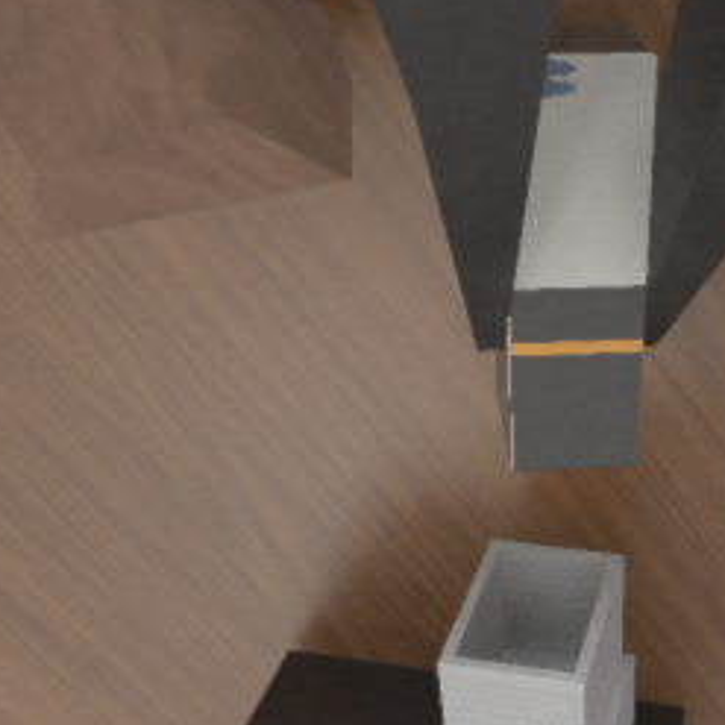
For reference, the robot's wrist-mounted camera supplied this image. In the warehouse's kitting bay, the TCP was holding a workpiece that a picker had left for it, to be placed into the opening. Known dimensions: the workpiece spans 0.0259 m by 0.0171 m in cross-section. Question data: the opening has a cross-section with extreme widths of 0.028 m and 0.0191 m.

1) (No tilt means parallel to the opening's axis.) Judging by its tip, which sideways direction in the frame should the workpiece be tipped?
Right
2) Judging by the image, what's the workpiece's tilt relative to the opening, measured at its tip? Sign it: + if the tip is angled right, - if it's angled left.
-2°
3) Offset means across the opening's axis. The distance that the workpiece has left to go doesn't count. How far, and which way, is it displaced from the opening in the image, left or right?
5.1 mm right
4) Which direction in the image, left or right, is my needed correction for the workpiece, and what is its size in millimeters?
Left, 5.1 mm
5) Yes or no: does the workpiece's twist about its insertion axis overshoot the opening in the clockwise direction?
No
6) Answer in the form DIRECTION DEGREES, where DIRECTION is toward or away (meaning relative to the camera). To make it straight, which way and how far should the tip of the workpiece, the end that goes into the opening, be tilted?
away 9
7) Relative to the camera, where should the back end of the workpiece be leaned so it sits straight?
Toward the camera
